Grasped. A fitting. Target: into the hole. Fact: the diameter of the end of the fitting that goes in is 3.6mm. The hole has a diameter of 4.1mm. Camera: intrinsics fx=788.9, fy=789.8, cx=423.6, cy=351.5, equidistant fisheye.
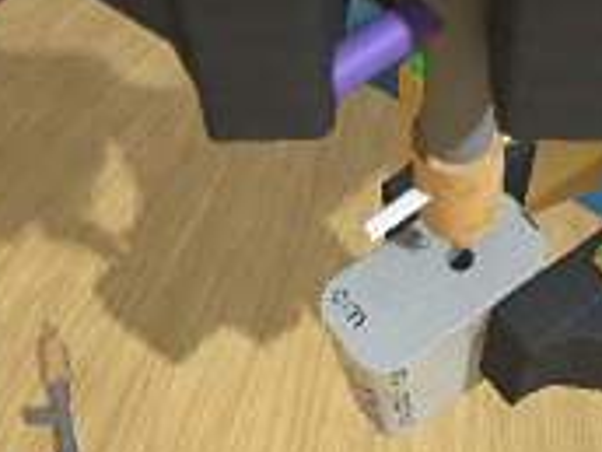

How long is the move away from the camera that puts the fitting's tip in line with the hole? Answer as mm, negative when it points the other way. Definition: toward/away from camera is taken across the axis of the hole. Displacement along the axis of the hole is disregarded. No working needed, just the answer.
1.7
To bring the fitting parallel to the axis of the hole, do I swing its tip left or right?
Left
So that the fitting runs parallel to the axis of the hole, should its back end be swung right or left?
Right
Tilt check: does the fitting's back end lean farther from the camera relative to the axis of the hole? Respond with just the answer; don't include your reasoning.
No
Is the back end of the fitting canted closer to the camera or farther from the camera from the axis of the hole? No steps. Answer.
Closer
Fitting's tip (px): x=460, y=235
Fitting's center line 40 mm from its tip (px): x=454, y=45
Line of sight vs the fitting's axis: 22°
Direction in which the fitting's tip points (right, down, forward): [0.05, 0.24, 0.97]
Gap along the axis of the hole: 9.7 mm
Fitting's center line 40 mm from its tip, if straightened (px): x=472, y=8
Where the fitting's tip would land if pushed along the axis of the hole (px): x=458, y=269
